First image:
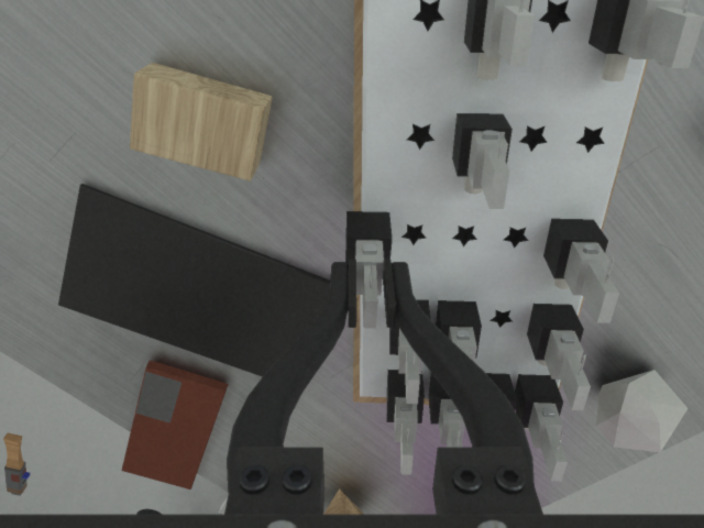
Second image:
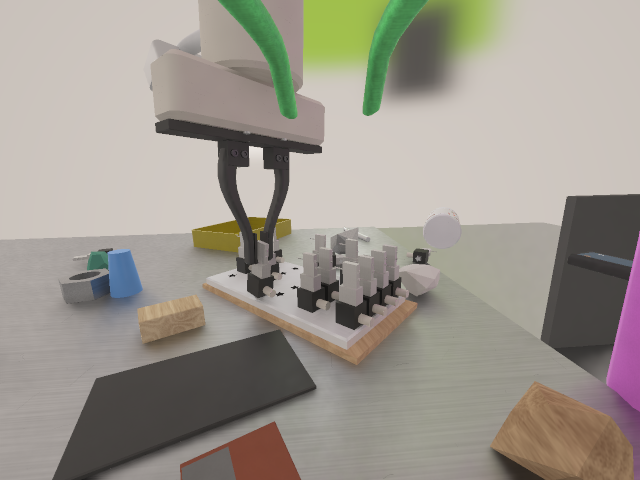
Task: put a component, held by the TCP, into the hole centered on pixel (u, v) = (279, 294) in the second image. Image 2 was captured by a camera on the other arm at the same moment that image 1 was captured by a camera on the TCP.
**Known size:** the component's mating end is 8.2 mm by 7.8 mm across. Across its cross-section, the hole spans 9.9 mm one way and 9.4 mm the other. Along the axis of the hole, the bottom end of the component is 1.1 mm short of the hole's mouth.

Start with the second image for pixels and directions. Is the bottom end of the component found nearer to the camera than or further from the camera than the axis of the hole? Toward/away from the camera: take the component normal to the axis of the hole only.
Nearer
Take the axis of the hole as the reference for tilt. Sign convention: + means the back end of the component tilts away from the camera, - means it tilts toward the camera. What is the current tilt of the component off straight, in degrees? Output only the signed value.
-3.9
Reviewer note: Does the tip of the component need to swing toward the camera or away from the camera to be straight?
The tip needs to swing 3.9° toward the camera.
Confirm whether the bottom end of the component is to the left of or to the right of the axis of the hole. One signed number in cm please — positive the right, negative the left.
-1.8
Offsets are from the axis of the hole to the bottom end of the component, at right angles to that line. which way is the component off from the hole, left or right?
left
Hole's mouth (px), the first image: (414, 234)
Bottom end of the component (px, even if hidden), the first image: (366, 220)
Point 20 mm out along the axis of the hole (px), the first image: (416, 261)
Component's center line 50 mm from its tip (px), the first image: (370, 314)
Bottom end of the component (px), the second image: (259, 298)
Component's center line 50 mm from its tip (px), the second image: (262, 242)
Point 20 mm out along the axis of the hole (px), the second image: (278, 273)
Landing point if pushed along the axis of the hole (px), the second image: (259, 299)
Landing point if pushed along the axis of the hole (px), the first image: (366, 219)
